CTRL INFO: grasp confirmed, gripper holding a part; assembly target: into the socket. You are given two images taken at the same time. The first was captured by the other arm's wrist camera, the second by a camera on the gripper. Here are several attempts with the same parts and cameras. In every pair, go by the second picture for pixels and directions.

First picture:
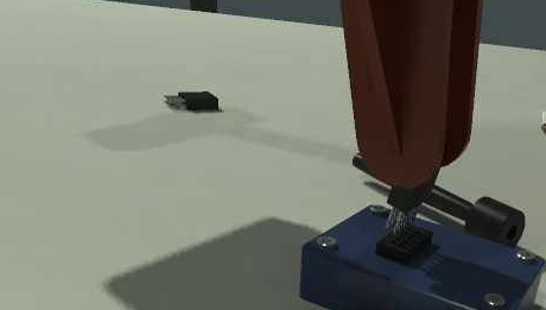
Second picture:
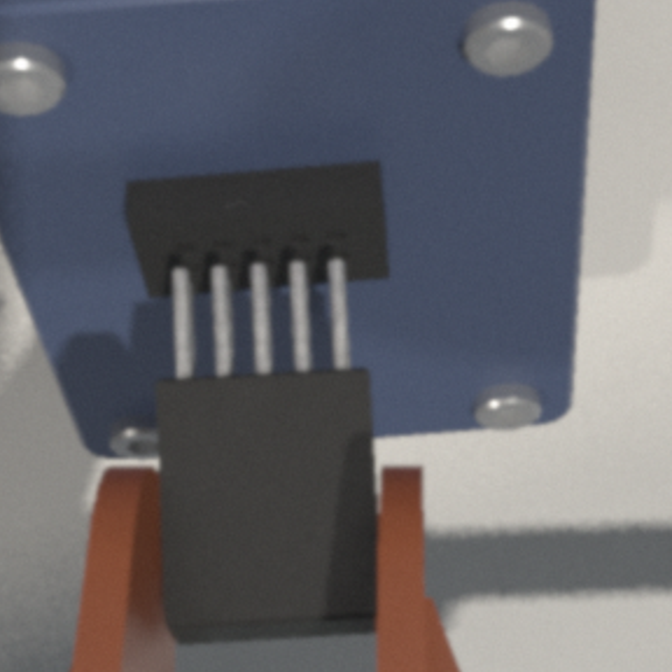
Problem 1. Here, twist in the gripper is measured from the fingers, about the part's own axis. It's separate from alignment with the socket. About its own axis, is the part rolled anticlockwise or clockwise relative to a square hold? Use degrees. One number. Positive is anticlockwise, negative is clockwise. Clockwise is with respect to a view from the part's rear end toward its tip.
-1
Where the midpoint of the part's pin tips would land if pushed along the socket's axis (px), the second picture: [257, 235]

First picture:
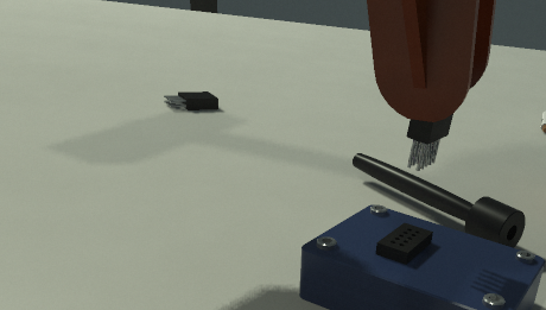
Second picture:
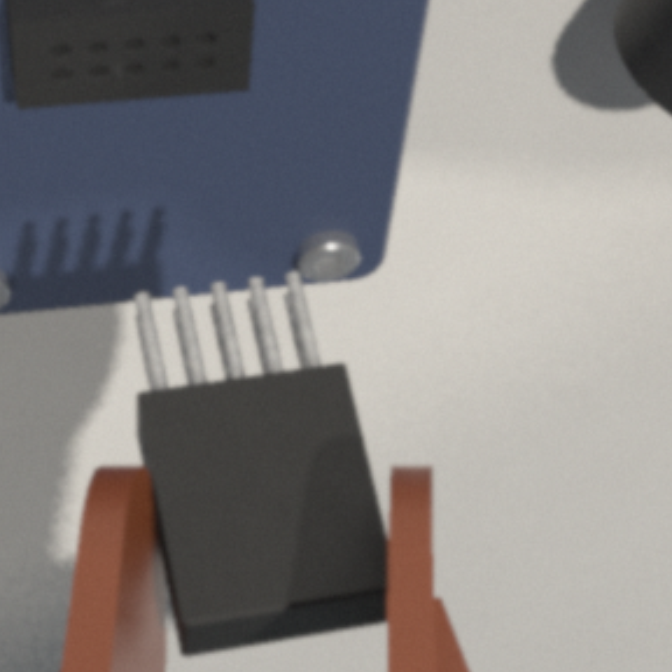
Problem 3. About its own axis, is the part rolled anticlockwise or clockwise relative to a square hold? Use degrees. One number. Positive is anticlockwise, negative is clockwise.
-7
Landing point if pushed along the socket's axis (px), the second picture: [172, 58]

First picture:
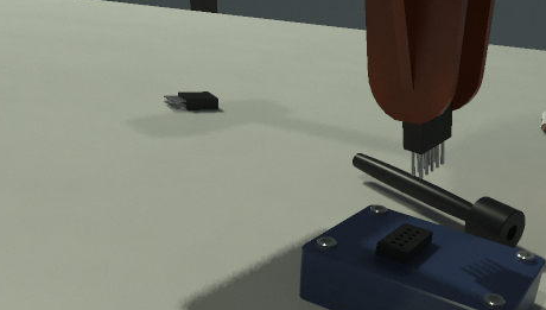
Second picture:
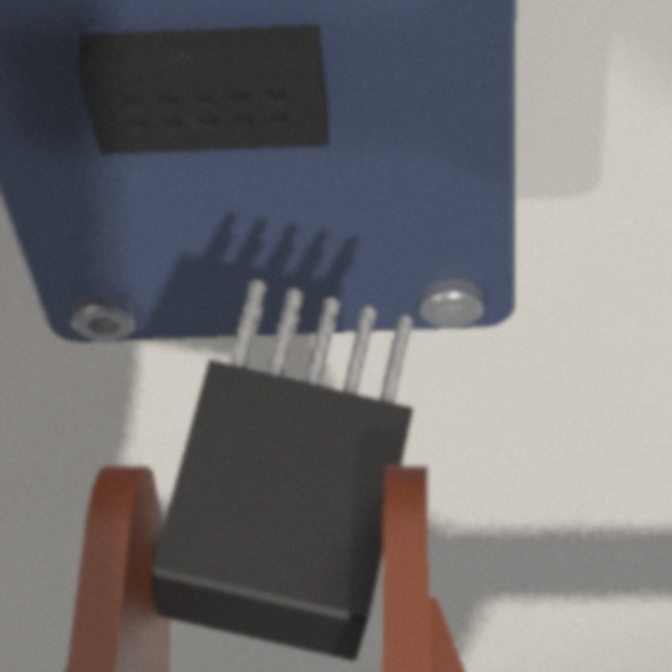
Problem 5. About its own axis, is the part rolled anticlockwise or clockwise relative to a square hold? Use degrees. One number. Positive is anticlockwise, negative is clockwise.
-9
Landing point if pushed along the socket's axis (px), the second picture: [329, 107]

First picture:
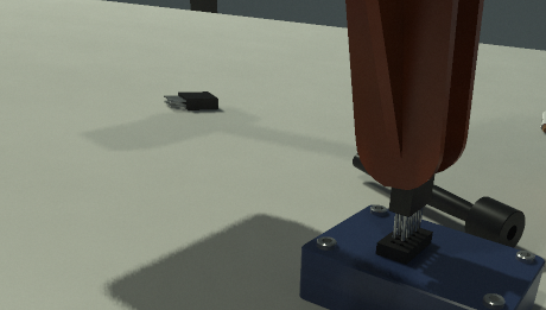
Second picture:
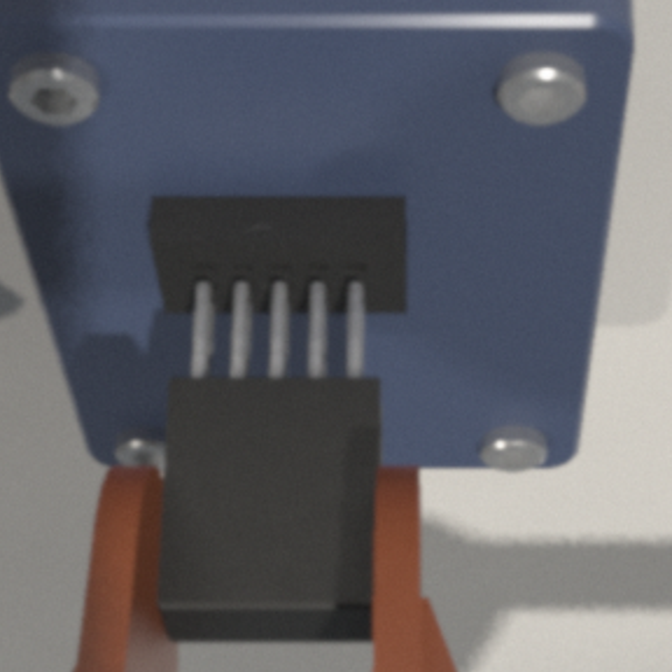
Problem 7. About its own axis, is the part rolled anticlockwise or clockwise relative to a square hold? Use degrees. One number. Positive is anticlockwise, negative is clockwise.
0
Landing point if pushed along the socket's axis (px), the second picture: [281, 279]

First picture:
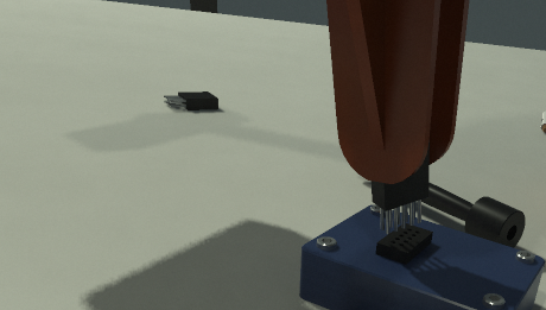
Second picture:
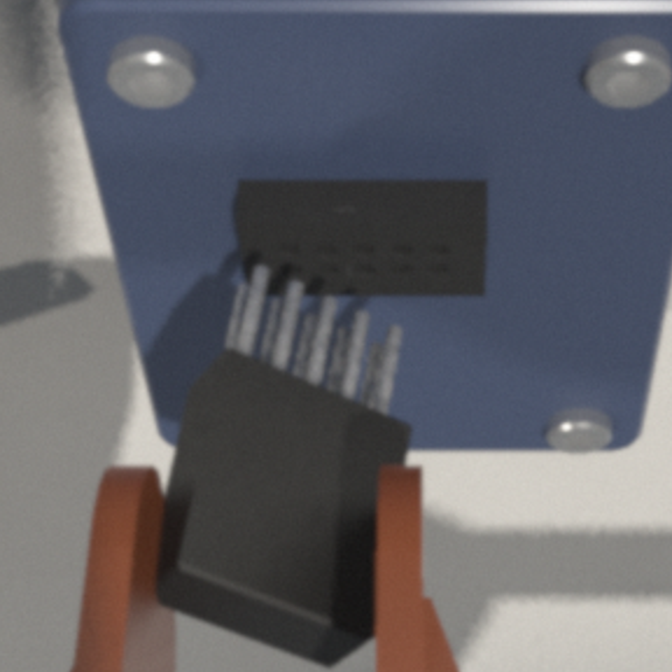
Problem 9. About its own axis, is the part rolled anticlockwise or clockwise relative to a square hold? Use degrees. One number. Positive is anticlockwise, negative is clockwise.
-29
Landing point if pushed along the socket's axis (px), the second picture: [322, 255]

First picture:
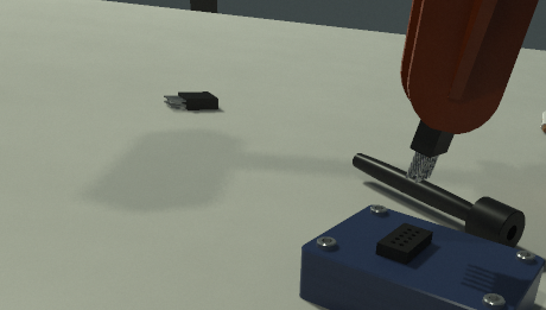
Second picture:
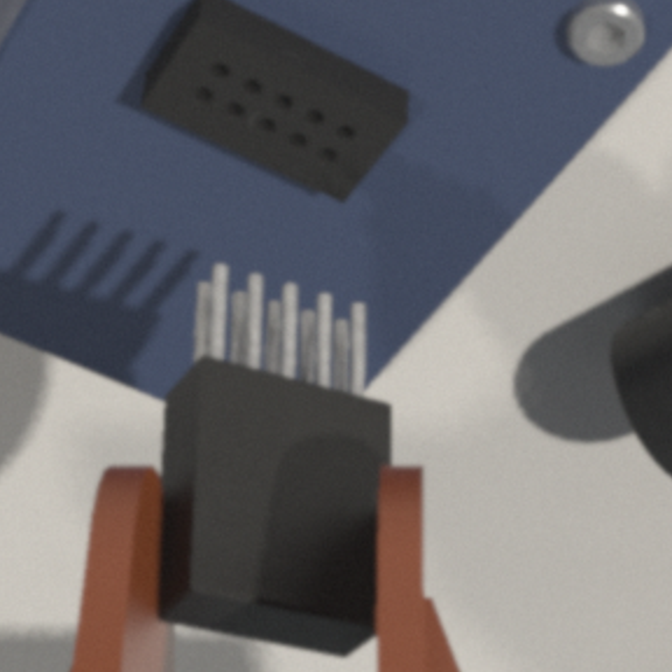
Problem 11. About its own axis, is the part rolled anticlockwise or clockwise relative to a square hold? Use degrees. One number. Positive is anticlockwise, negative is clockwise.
-29
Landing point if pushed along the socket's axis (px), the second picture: [298, 129]
